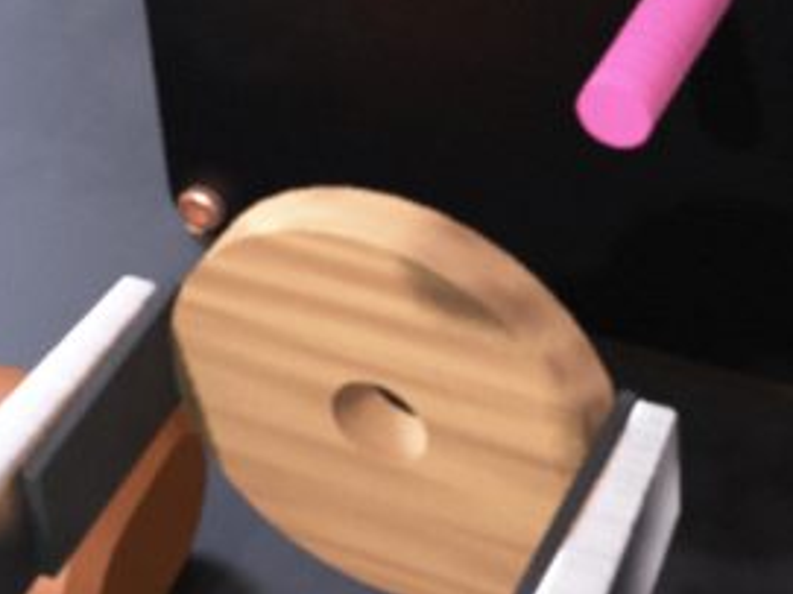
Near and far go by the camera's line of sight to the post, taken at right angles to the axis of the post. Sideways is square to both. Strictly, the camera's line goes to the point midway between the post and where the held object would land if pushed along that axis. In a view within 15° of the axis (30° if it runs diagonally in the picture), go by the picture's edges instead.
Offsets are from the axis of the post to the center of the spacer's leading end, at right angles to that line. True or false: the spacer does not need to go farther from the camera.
False
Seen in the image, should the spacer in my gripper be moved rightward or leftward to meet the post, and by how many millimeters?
Rightward, 2.6 mm
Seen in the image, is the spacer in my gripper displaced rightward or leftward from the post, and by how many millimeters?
Leftward, 2.6 mm
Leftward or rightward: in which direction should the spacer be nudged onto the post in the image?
Rightward
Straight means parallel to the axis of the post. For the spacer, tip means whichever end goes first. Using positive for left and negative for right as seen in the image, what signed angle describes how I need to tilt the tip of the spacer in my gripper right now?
2°
